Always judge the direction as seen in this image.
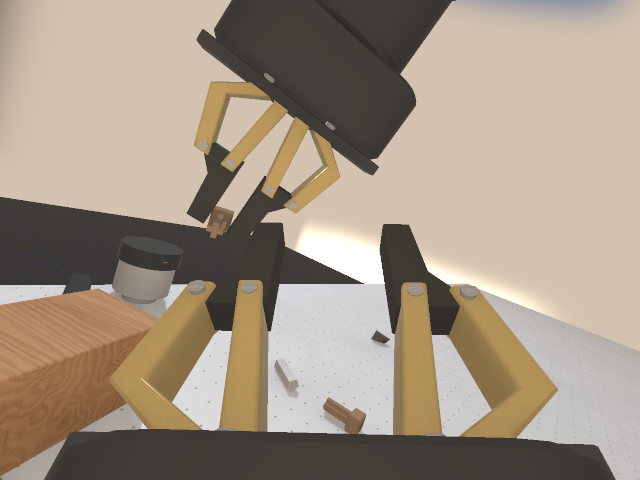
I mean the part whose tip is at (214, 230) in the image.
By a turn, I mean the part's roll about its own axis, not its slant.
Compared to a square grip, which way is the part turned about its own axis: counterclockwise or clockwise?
counterclockwise
